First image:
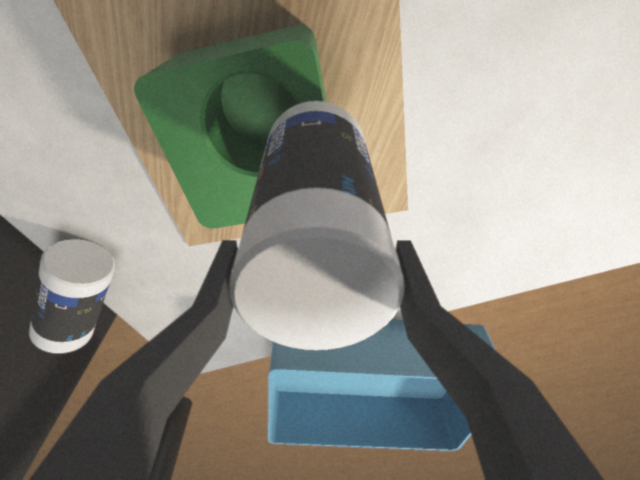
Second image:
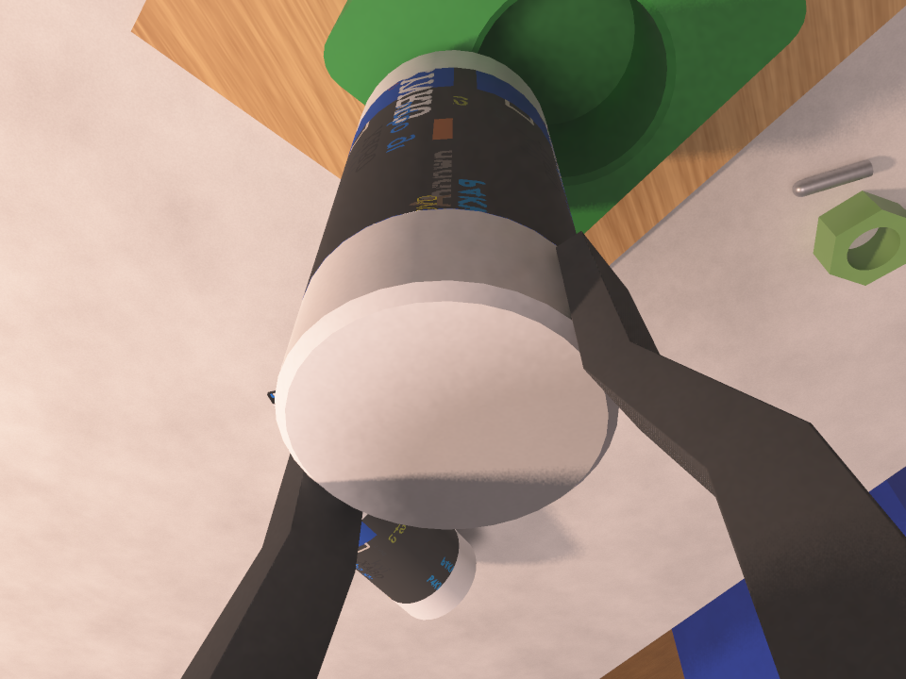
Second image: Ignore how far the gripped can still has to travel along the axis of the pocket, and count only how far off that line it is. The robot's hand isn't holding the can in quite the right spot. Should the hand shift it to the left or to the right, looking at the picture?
It should shift it to the right.
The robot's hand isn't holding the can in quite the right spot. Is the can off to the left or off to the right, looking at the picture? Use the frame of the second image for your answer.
It's off to the left.
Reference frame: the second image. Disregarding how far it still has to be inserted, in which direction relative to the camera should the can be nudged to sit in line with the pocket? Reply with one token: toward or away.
toward
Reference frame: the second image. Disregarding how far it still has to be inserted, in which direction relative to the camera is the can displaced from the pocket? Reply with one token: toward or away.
away
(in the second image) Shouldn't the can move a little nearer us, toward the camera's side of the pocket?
Yes
